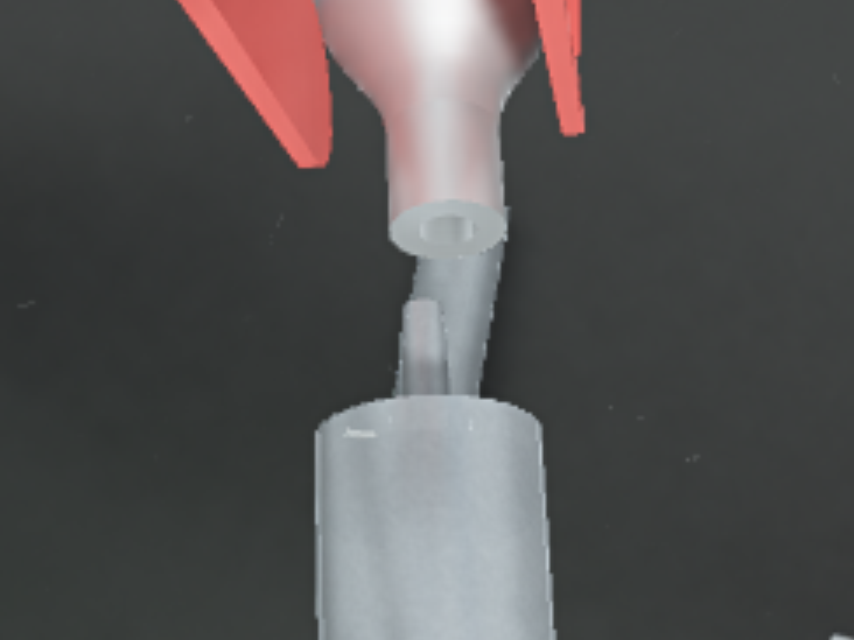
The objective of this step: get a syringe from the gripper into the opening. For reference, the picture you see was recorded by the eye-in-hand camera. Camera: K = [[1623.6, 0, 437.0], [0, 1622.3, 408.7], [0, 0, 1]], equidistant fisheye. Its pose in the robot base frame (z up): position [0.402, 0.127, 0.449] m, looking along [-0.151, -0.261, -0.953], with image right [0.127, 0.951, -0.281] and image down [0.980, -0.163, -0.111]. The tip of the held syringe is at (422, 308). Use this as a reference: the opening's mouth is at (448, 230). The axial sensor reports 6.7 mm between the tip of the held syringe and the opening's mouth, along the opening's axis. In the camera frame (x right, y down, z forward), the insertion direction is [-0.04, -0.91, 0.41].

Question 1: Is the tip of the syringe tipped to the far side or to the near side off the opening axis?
near side

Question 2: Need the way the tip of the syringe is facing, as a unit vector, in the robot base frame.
[-0.97, 0.02, -0.24]

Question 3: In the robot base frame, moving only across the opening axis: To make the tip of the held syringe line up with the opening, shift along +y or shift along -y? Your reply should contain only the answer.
+y

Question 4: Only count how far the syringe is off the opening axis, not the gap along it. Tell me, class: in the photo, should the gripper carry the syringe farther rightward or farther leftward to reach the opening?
It should carry it farther rightward.

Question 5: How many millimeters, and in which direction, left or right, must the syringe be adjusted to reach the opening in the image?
3.1 mm, right

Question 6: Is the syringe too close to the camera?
No.

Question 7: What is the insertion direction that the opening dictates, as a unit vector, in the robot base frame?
[-0.96, 0.00, -0.28]

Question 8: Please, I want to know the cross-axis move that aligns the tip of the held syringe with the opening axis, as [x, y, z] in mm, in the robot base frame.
[-0.9, 4.2, 3.3]
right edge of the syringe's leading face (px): (442, 307)
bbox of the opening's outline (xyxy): [418, 215, 477, 245]
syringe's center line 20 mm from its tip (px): (429, 487)
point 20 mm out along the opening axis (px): (457, 403)
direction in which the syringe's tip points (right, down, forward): [-0.04, -0.93, 0.37]
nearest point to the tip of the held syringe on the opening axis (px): (451, 286)
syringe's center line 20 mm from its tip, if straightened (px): (430, 484)
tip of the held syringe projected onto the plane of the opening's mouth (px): (420, 252)
